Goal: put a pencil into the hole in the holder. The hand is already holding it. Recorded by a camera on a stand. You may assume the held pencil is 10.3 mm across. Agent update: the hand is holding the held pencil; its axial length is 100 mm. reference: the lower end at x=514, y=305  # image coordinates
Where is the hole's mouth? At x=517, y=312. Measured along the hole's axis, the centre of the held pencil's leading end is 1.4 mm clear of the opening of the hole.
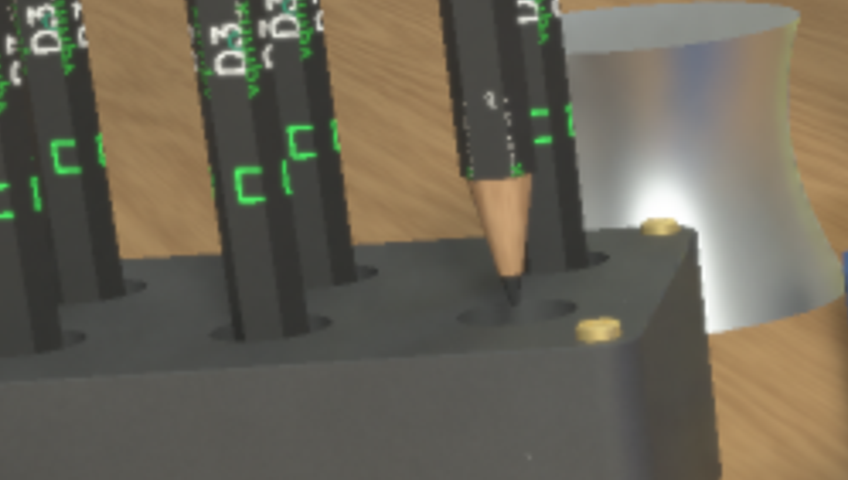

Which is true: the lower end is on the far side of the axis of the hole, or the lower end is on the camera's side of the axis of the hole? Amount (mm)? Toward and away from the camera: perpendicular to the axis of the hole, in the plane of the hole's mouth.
Can't tell exactly from this view: somewhere between 8 mm to the camera's side and 2 mm to the far side. I'd look again from closer, or from another side.
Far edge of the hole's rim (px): x=516, y=300
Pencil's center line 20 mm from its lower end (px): x=496, y=156
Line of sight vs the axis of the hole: 78.4°
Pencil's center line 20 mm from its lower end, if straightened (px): x=496, y=156
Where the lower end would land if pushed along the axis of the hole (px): x=515, y=315
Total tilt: 0.0°
